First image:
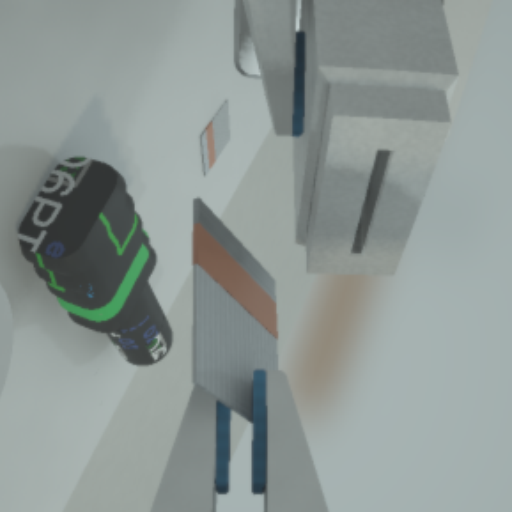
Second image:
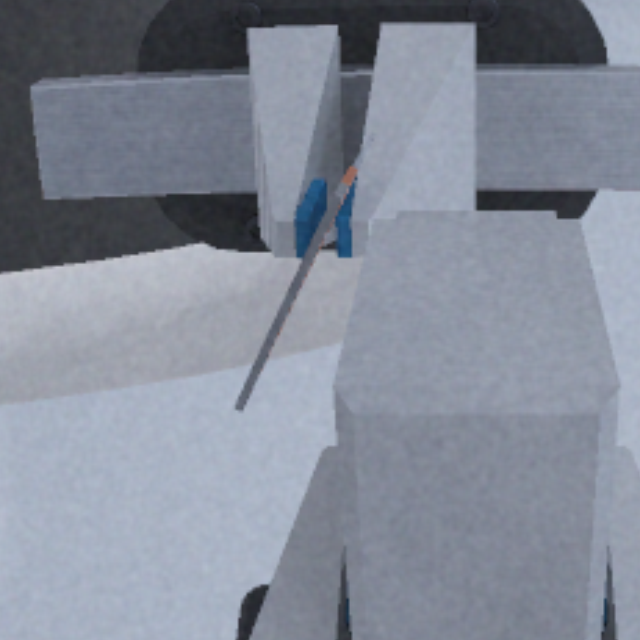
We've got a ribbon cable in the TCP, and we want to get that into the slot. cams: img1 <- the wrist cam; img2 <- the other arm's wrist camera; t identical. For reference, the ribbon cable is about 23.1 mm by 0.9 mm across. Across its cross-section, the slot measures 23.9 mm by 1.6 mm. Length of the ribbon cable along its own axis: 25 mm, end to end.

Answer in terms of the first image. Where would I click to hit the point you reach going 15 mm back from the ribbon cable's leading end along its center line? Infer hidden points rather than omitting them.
(239, 339)
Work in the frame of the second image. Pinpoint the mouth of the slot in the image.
(476, 396)
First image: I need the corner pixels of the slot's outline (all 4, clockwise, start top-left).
(377, 151), (391, 151), (361, 254), (350, 254)
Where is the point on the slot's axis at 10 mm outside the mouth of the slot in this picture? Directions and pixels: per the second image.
(476, 348)
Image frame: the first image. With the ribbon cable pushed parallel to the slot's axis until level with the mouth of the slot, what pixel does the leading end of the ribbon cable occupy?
(237, 239)
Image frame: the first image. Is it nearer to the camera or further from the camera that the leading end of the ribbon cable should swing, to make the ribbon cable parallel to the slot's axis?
Nearer
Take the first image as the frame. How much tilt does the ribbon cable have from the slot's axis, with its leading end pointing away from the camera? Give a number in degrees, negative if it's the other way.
3
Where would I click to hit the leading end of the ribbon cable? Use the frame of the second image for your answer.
(285, 307)
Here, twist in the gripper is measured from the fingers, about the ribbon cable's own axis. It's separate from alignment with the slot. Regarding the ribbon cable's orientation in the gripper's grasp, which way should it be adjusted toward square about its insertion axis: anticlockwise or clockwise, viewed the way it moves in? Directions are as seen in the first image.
Clockwise
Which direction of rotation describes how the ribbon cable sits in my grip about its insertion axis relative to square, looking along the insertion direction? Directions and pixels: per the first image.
Counterclockwise
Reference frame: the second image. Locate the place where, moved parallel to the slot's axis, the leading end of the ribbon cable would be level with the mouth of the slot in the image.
(284, 309)
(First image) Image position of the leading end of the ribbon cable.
(237, 242)
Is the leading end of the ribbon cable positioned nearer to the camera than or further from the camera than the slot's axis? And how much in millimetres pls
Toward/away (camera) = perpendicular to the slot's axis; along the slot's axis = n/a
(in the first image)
7.1 mm further
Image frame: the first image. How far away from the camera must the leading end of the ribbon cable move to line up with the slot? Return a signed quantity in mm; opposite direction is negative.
-7.1
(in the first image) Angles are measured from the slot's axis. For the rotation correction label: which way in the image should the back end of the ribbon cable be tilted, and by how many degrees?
Left, 2°
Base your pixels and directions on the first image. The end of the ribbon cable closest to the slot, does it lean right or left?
It leans left.
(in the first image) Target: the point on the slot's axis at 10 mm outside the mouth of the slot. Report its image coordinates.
(374, 275)
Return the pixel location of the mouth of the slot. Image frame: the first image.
(369, 208)
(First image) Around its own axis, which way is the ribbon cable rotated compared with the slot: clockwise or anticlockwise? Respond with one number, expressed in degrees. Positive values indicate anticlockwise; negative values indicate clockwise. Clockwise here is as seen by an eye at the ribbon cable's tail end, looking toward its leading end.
27
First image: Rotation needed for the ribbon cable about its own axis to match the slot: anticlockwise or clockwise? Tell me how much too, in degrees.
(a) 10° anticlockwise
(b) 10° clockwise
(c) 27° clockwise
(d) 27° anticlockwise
c
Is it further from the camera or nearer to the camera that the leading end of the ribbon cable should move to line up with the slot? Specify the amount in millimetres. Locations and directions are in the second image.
5.4 mm further
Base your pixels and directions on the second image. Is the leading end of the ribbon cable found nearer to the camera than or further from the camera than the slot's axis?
Nearer
